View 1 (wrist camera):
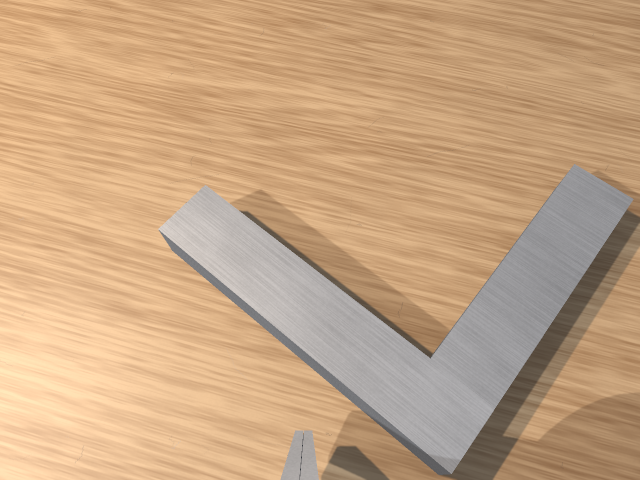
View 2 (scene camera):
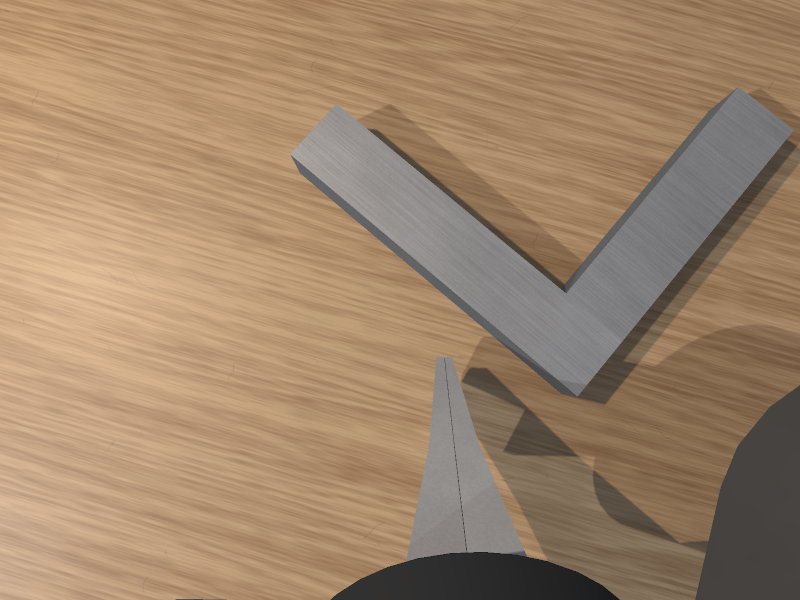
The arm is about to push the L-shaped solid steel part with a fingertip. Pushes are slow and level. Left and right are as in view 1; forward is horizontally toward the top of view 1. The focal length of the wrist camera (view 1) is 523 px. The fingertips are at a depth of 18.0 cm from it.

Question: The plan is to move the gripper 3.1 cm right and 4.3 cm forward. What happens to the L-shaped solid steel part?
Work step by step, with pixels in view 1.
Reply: The push goes from (304, 450) to (386, 328).
In view 1, it goes mostly up.
The center of mass is at (408, 303).
The push's line passes through the center of mass.
Pushing up, through the center of mass, slides it with almost no turn.
Answer: It slides along with almost no turn.
